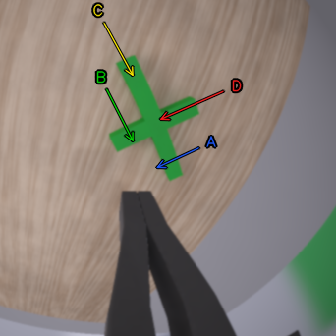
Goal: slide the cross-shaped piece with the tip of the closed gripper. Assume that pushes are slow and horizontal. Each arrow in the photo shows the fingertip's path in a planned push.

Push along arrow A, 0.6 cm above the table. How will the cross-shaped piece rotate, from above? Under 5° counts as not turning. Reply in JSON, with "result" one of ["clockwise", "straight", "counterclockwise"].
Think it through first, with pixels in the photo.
The push goes from (198, 148) to (157, 167).
In the photo, it goes mostly left.
The center of mass is at (154, 123).
The push's line passes below the center of mass.
Pushing left, below the center of mass, turns it clockwise.
Answer: {"result": "clockwise"}
